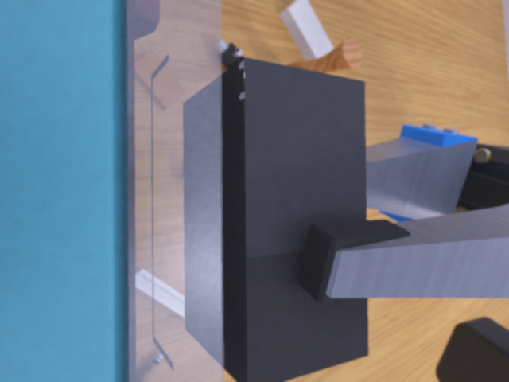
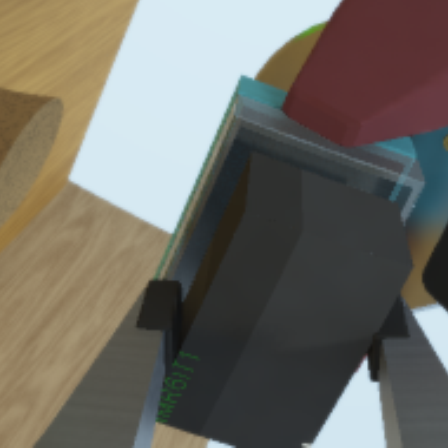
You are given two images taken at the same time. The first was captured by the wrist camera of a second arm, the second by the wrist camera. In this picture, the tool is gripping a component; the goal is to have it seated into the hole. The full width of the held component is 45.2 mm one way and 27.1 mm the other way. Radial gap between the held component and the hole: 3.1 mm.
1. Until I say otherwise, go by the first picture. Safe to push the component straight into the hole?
Yes. It's lined up and straight, so guide it straight in.
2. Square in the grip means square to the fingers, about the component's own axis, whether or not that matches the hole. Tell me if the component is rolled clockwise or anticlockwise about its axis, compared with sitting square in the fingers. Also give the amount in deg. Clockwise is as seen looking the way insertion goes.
20.2° clockwise
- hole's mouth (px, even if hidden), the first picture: (177, 210)
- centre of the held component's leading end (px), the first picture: (208, 219)
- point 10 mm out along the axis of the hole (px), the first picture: (234, 208)
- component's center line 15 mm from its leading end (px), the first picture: (283, 216)
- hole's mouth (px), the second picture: (273, 272)
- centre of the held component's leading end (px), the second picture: (276, 279)
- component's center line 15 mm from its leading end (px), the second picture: (274, 325)
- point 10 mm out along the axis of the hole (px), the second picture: (272, 300)
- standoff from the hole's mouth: 5.3 mm
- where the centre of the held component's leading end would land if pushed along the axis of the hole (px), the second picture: (276, 265)
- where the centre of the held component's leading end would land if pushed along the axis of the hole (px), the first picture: (177, 220)
